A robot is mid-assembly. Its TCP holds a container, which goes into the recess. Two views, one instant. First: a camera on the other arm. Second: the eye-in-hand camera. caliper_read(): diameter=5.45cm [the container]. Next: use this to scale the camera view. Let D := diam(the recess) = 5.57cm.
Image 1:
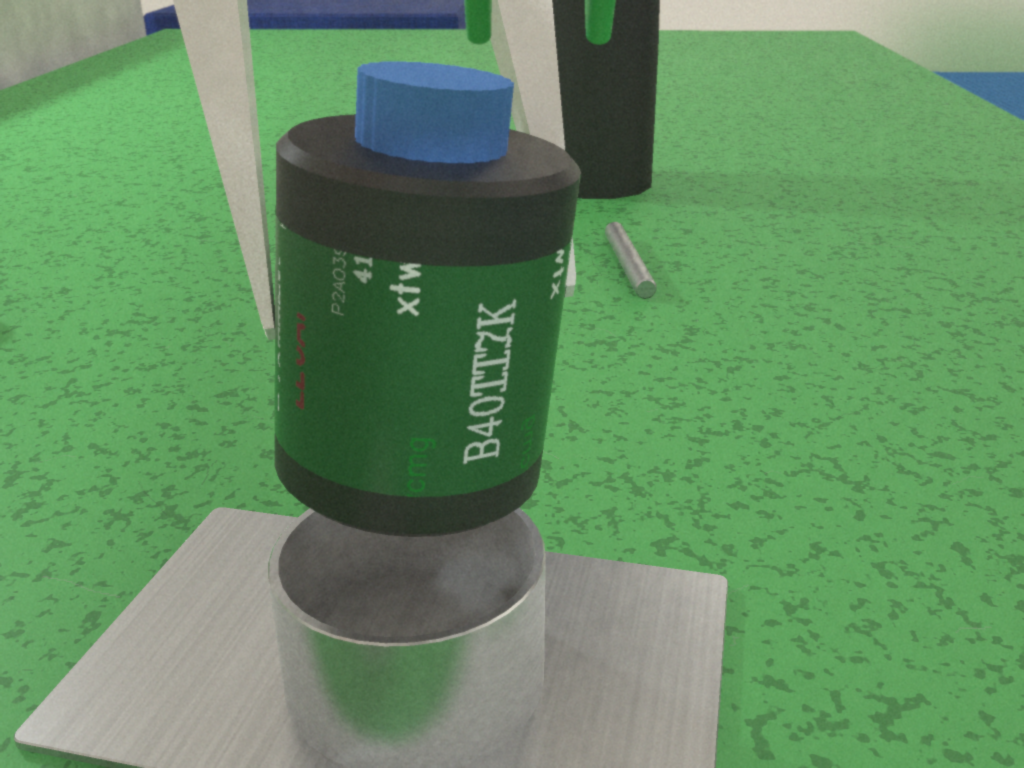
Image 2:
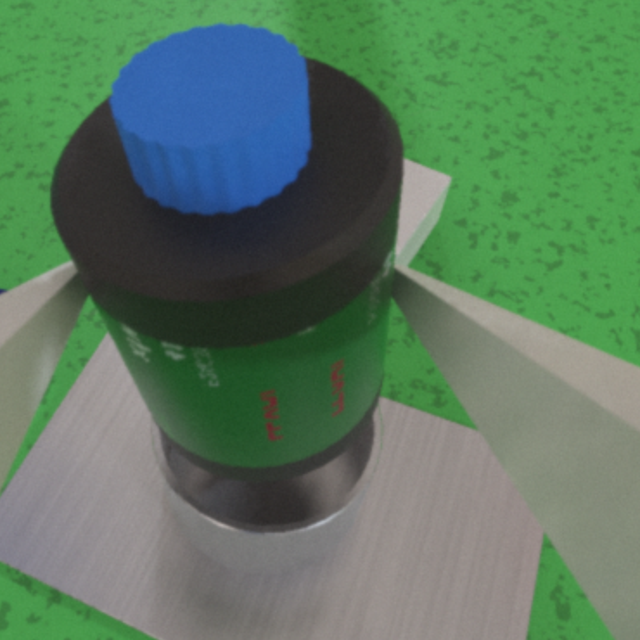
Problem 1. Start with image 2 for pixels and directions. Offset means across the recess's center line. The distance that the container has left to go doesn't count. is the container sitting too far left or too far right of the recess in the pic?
too far left

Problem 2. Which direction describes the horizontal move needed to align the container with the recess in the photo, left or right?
Right

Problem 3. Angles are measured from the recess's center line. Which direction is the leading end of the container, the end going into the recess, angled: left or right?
right

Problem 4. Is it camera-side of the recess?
No.
